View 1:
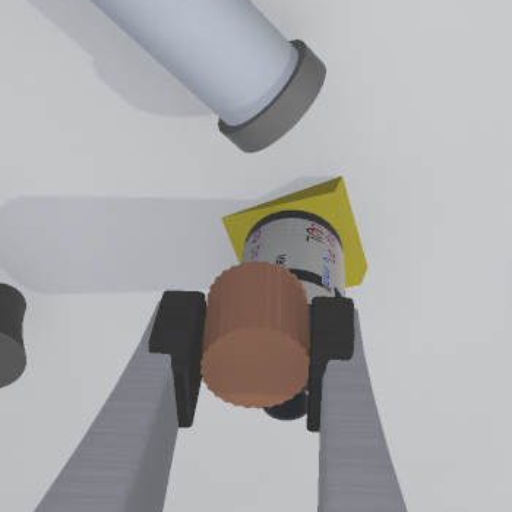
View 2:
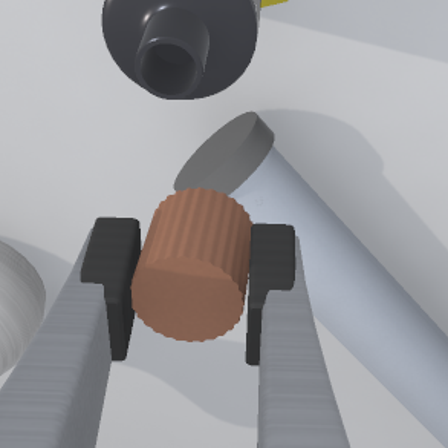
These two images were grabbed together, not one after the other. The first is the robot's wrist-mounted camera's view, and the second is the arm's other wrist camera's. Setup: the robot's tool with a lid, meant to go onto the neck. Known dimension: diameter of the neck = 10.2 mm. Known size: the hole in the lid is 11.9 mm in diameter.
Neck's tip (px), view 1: (286, 403)
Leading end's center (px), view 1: (257, 301)
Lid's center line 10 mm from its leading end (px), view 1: (256, 339)
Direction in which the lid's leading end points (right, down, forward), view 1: [-0.08, -0.60, 0.80]
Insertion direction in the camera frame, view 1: [-0.03, -0.60, 0.80]
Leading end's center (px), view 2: (203, 230)
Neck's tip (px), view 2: (168, 69)
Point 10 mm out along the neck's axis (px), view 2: (159, 102)
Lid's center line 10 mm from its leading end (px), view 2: (194, 269)
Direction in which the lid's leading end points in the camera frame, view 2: [0.06, -0.59, 0.80]
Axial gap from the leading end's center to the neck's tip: 0.0027 m
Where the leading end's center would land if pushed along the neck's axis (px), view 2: (204, 220)
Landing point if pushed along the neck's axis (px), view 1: (258, 291)
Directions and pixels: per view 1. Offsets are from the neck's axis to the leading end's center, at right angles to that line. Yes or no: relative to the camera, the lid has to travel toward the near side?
No
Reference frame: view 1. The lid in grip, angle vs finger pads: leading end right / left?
Left
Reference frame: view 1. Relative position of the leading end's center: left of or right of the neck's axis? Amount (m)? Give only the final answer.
0.0066 m left
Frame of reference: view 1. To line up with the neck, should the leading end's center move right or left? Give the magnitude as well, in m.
0.0066 m right
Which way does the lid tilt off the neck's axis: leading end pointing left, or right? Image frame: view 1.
Left
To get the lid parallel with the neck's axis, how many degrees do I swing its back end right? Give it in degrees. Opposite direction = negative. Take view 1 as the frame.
-3
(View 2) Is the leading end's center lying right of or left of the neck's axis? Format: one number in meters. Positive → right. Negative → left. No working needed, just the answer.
0.0102
